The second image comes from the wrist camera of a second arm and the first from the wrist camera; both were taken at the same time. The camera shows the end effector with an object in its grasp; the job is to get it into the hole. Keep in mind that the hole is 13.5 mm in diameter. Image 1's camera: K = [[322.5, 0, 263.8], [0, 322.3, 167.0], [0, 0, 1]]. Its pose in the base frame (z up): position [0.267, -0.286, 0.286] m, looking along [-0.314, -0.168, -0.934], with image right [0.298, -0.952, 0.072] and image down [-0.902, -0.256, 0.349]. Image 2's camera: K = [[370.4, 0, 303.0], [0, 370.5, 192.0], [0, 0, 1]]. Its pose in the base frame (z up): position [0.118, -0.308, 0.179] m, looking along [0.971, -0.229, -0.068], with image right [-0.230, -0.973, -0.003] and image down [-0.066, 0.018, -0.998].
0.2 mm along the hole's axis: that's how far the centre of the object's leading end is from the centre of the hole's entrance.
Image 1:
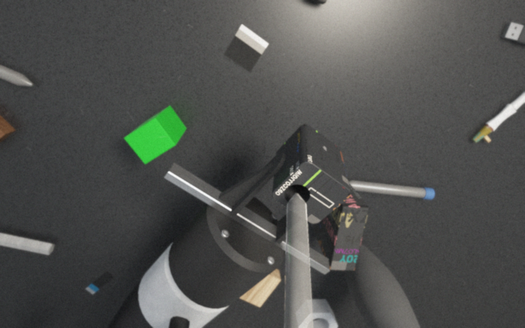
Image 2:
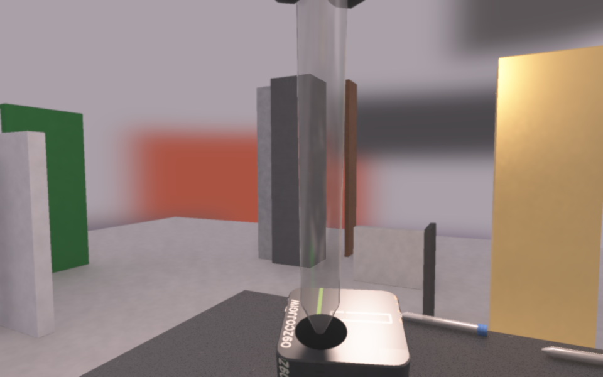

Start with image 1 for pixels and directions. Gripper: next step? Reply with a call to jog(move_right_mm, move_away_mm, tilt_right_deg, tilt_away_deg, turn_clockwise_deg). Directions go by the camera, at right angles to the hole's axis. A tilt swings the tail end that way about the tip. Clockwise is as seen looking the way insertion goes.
jog(0.4, 0.0, 0, 0, 0)

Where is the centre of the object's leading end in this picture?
(296, 195)

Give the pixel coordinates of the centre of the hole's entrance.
(297, 194)

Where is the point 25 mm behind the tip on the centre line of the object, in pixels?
(297, 229)

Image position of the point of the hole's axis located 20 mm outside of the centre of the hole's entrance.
(297, 221)

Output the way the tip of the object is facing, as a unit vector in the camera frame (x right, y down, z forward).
[0.07, -0.55, 0.83]

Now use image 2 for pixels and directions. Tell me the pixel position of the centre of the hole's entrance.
(321, 330)

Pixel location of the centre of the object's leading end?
(319, 330)

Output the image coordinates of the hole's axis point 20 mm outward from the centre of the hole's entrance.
(320, 261)

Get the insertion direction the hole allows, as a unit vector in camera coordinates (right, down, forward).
[0.02, 0.94, 0.33]

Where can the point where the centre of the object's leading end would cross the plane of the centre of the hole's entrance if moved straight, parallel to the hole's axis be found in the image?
(320, 331)

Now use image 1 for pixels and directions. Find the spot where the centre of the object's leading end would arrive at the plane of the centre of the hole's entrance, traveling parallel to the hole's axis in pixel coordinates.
(296, 194)

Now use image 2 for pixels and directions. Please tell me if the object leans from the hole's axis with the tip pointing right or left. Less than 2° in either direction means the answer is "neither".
neither

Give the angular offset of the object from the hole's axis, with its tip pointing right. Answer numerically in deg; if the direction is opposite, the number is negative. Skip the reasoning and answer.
-0.6
